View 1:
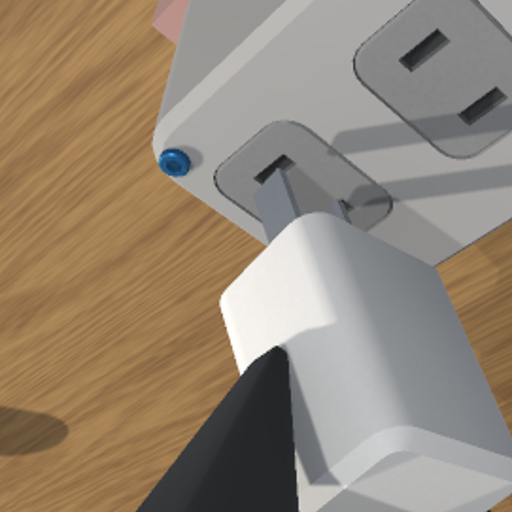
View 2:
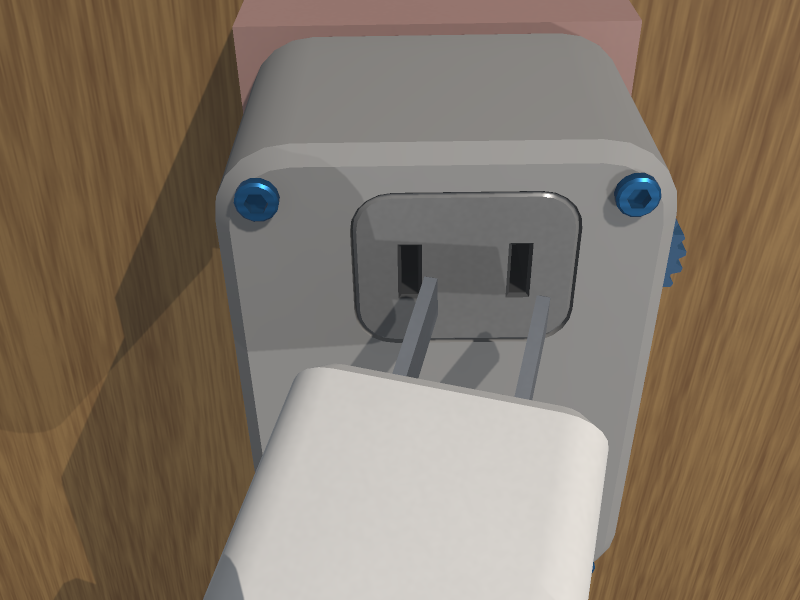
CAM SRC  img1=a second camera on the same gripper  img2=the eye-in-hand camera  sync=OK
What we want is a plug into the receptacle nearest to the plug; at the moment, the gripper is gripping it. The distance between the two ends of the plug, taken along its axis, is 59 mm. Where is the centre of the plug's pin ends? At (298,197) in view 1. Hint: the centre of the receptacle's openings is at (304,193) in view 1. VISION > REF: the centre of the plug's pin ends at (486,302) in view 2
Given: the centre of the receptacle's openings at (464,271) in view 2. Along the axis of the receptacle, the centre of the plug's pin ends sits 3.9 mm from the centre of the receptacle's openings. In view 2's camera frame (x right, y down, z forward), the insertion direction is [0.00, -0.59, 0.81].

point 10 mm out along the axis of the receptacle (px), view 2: (469,323)
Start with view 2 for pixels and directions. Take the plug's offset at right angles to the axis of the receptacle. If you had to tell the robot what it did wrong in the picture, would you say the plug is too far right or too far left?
I'd say it's too far right.
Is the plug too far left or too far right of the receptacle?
right
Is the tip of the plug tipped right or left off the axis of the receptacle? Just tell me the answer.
right
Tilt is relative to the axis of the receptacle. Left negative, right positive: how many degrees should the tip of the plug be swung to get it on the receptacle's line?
-17°
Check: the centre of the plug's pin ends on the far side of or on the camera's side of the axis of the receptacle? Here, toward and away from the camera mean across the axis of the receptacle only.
far side
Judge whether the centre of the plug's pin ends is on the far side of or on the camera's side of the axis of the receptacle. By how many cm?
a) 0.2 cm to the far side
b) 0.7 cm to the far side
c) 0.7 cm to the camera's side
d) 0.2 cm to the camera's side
a
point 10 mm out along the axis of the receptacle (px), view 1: (298,237)
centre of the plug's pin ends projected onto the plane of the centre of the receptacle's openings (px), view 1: (300,180)
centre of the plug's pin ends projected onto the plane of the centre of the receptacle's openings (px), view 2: (483,283)
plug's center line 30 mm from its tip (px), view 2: (422,542)
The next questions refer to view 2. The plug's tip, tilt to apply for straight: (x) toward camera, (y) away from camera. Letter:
y
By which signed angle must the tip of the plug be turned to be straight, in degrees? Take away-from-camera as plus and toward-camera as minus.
+12°
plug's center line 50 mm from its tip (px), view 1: (393,452)
